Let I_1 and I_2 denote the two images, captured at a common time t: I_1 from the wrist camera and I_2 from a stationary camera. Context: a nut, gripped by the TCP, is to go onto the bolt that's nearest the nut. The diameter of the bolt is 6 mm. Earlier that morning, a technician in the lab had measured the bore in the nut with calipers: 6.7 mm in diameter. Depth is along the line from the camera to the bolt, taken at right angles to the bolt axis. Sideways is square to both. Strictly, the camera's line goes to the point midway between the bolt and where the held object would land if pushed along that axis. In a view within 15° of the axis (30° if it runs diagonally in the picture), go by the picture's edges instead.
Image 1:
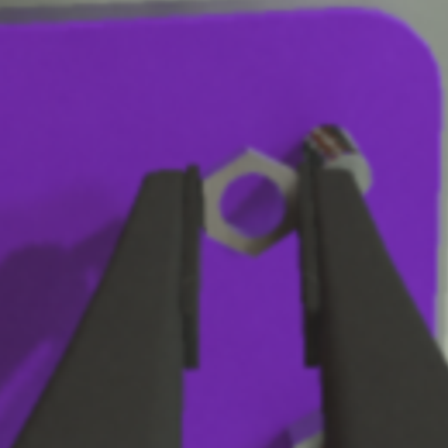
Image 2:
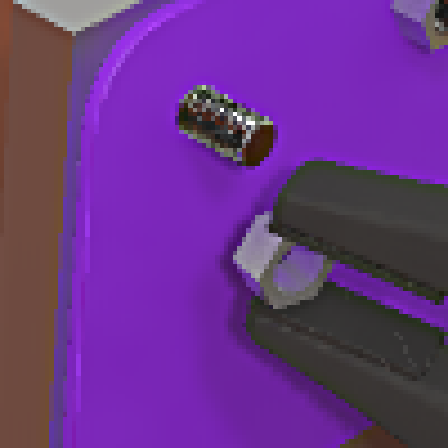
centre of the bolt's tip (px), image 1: (345, 179)

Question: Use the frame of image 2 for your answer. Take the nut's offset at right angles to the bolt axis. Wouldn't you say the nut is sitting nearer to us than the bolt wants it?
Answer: No

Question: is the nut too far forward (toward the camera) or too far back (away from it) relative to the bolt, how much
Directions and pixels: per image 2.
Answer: too far back, 7 mm
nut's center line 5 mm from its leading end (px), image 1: (252, 205)
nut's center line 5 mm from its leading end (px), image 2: (298, 266)
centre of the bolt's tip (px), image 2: (260, 144)

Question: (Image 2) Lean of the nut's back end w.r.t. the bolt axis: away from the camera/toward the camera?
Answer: toward

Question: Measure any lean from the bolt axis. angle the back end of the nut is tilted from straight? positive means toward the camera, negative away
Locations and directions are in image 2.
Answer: +10°
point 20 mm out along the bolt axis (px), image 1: (390, 256)
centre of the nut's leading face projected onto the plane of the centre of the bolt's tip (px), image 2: (250, 231)
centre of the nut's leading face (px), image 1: (245, 196)
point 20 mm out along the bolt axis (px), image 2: (399, 220)
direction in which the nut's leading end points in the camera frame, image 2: [-0.60, -0.46, 0.65]
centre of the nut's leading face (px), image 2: (272, 244)
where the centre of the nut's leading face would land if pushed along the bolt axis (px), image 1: (240, 185)
